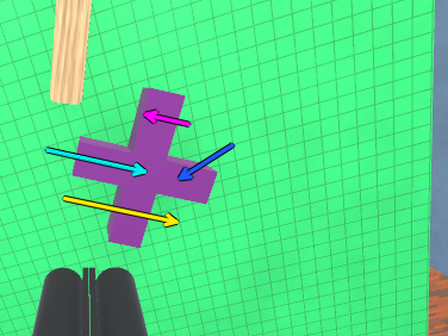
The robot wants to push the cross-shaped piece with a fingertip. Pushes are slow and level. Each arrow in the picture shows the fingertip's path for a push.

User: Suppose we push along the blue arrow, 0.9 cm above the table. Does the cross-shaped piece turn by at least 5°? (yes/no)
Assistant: yes
